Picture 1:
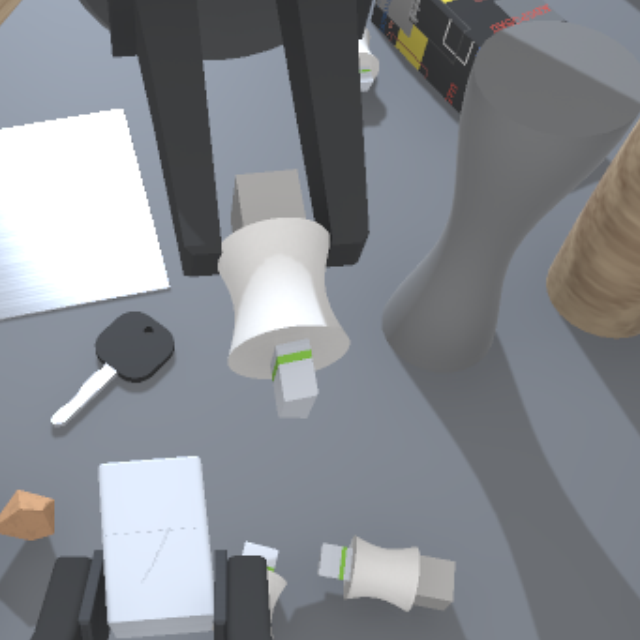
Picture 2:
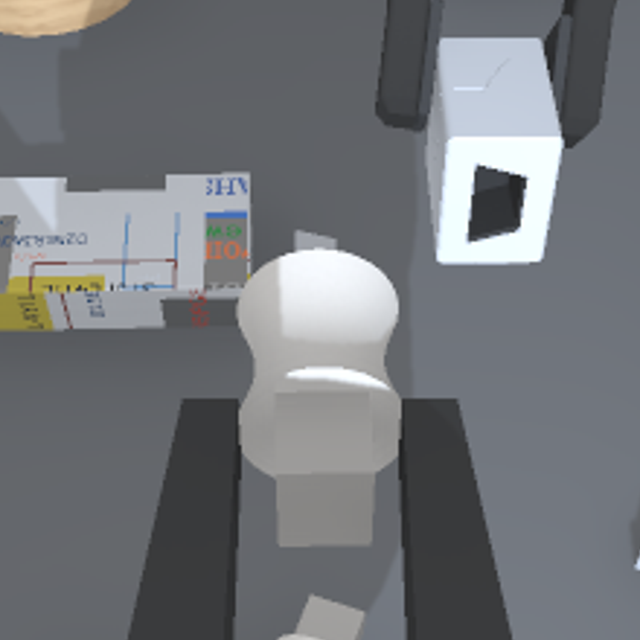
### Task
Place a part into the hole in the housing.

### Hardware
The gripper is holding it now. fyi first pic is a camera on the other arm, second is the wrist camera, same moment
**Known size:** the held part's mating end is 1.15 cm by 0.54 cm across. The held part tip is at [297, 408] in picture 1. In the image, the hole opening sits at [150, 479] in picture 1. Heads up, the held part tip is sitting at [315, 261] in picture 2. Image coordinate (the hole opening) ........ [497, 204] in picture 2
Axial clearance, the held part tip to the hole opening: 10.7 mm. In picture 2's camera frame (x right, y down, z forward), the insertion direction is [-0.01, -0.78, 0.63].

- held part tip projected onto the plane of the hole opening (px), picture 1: [306, 468]
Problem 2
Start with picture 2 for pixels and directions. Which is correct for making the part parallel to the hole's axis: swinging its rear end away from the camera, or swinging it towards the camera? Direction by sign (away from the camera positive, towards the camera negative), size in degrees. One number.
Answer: 0
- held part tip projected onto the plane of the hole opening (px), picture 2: [315, 210]
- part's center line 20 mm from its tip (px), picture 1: [280, 304]
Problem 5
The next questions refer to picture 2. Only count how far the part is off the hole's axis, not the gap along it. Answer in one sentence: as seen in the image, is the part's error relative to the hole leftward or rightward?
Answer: Its error is leftward.
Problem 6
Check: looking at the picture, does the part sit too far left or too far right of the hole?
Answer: Too far left
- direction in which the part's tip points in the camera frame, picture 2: [-0.03, -0.77, 0.64]
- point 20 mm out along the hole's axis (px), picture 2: [512, 302]
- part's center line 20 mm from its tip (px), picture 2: [319, 366]
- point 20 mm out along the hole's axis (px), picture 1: [141, 369]
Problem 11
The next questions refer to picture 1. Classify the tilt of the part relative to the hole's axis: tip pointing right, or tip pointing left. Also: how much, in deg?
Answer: 1 degree right
